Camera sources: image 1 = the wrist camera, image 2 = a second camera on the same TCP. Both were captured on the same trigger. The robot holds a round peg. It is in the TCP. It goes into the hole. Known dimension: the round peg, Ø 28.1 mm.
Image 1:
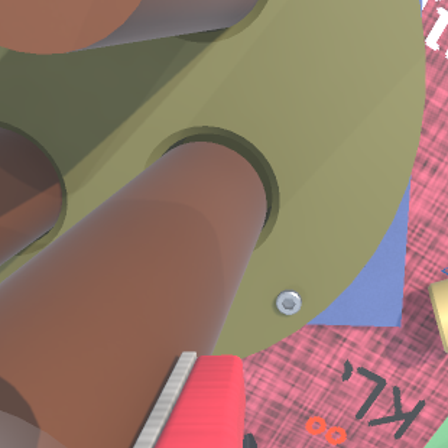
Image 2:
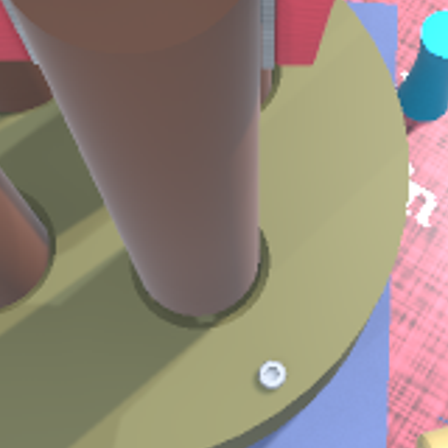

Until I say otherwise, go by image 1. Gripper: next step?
It's lined up and straight, so push it straight in.
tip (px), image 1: [206, 202]
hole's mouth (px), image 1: [210, 197]
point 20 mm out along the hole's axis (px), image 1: [192, 221]
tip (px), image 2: [198, 257]
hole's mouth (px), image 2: [200, 261]
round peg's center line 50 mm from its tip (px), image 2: [178, 168]
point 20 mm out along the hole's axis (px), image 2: [193, 233]
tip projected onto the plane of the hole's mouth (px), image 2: [199, 262]
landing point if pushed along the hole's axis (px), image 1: [209, 198]
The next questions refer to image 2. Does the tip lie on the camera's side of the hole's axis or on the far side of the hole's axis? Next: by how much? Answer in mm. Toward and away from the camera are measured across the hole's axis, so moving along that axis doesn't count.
0 mm
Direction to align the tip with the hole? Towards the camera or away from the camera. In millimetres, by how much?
0 mm
